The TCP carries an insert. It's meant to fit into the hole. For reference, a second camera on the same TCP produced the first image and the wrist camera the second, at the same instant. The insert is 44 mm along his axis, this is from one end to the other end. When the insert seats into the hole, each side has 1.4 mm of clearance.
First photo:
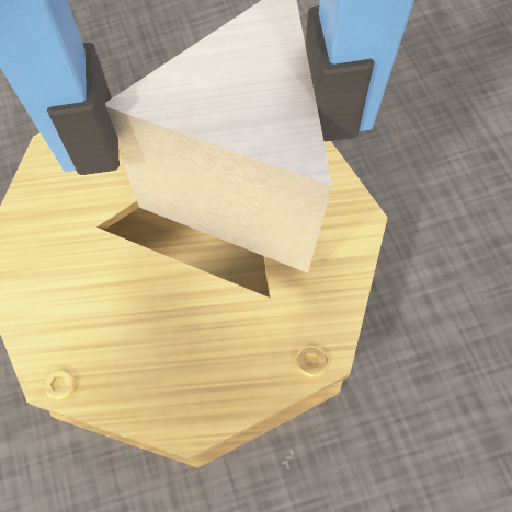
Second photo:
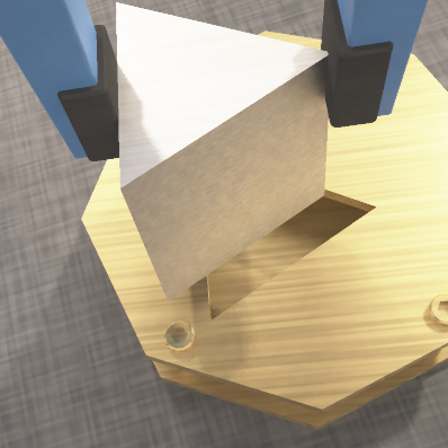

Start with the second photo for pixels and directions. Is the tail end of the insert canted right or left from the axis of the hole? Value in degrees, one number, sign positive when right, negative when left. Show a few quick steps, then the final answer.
Bottom at (215, 210)
30 mm back along its center line: (198, 128)
If it were straight, that would be at (201, 135)
The difference has a component of 1.8 px left
At about 5.25 px/mm, that's 1.8 / 5.25 = 0.3 mm
Its tail end leans asin(0.3 / 30) = 1° that way, so its bottom points right
=> -1
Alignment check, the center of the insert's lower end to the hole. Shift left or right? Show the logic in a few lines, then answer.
Bottom at (215, 210), hole at (259, 220)
Gap along the axis ≈ 7.9 mm
Pushed straight in, it lands at (219, 225)
Its miss has a component of 41.0 px left
Scale that way ≈ 4.19 px/mm
Offset = 41.0 / 4.19 = 9.8 mm
=> right
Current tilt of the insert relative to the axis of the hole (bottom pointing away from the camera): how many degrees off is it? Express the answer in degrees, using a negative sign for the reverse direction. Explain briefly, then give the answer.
Bottom at (215, 210)
30 mm back along its center line: (198, 128)
If it were straight, that would be at (201, 135)
The difference has a component of 7.1 px away from the camera
At about 4.33 px/mm, that's 7.1 / 4.33 = 1.6 mm
Its tail end leans asin(1.6 / 30) = 3° that way, so its bottom points toward the camera
=> -3
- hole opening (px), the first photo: (203, 214)
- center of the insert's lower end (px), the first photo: (241, 194)
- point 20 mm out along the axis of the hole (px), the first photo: (196, 174)
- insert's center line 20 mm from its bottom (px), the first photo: (240, 154)
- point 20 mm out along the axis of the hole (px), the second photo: (256, 177)
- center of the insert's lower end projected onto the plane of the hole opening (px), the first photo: (242, 209)
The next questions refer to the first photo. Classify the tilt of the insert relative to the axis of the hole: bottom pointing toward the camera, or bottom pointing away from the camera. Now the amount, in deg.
3° away
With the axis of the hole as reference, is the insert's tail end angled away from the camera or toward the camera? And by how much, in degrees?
3° toward
